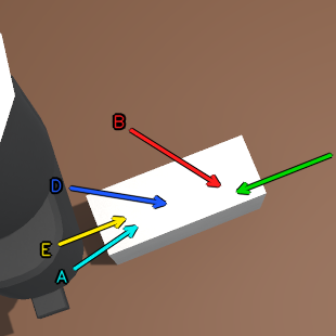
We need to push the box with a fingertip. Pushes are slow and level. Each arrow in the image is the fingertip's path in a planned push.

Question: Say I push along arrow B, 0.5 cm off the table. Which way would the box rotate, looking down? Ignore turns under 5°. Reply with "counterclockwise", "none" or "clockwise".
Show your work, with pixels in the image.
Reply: The push goes from [131, 130] to [218, 184].
In the image, it goes mostly right.
The center of mass is at [177, 202]. Projected to the push's height, it's at [178, 207].
The push's line passes above the center of mass.
Pushing right, above the center of mass, turns it clockwise.
Answer: clockwise
